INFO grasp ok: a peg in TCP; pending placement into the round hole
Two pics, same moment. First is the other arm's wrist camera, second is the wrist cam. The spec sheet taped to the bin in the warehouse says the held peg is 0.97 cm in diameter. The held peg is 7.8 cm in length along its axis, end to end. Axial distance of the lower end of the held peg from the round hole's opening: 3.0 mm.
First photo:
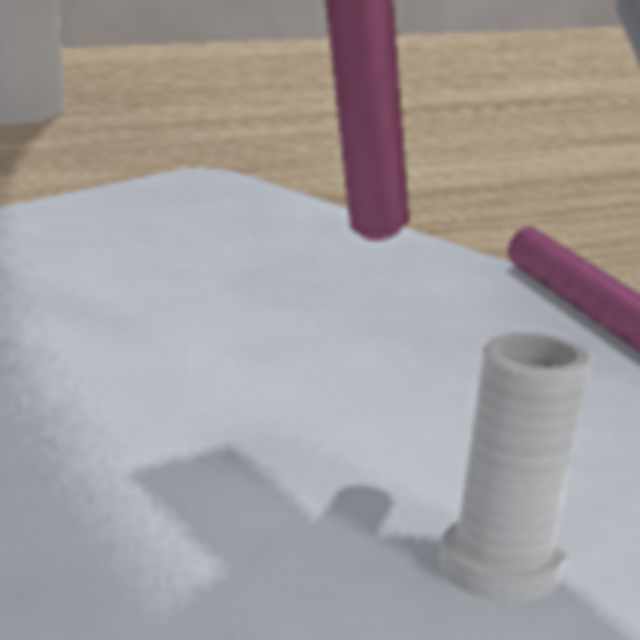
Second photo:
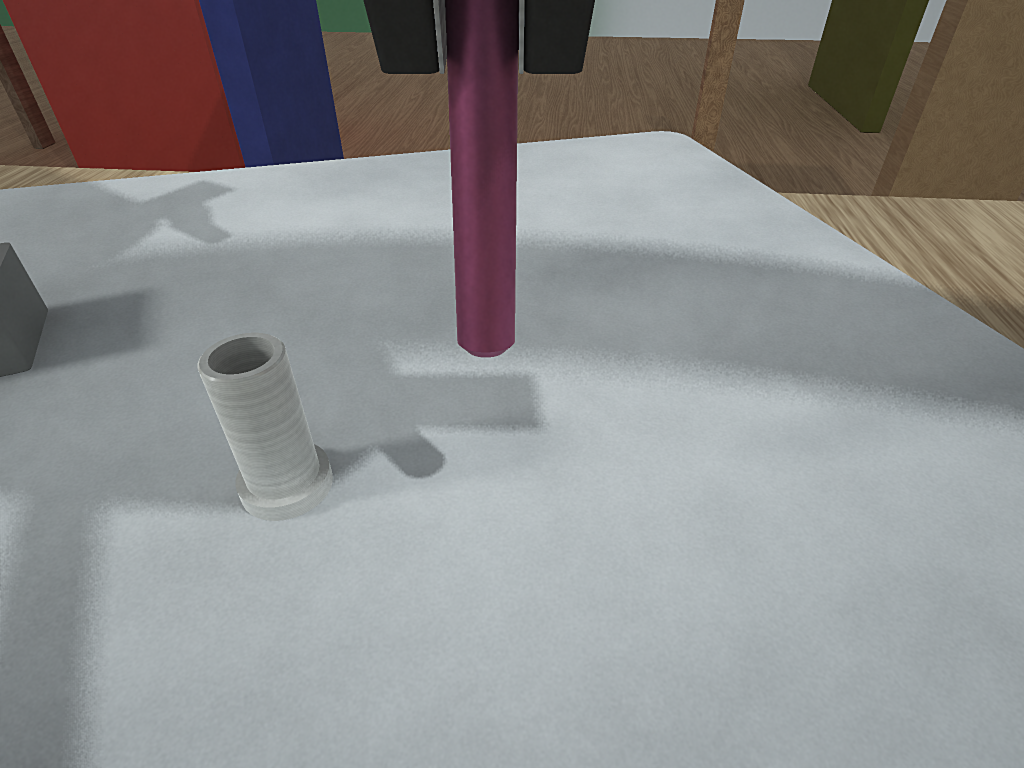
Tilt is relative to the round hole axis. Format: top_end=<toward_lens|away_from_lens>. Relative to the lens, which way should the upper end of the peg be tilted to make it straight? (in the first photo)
top_end=away_from_lens

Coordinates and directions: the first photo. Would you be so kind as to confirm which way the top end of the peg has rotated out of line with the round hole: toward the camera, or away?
Toward

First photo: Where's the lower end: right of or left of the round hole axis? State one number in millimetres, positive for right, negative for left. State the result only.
-25

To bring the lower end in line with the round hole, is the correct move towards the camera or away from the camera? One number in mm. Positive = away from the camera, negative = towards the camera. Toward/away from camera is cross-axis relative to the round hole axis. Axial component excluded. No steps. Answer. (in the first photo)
-36

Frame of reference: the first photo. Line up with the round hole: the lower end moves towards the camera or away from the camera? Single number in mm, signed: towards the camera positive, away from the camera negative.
36

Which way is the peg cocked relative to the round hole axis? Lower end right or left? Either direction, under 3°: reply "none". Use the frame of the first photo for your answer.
right
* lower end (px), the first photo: (380, 232)
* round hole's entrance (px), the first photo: (537, 351)
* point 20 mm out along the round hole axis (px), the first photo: (563, 197)
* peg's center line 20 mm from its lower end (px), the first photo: (368, 99)
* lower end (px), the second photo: (486, 349)
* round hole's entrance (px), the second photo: (241, 354)
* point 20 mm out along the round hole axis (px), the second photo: (204, 251)
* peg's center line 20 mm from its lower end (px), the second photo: (484, 231)
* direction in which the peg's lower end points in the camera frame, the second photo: [-0.01, 0.89, 0.46]
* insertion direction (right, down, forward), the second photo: [0.00, 0.77, 0.63]
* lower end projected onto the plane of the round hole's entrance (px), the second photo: (486, 363)
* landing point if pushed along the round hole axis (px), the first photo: (378, 252)

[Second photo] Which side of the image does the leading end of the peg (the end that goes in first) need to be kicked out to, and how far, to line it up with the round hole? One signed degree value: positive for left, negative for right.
-4°

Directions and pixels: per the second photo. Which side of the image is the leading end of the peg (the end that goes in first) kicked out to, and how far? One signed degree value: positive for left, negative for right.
4°
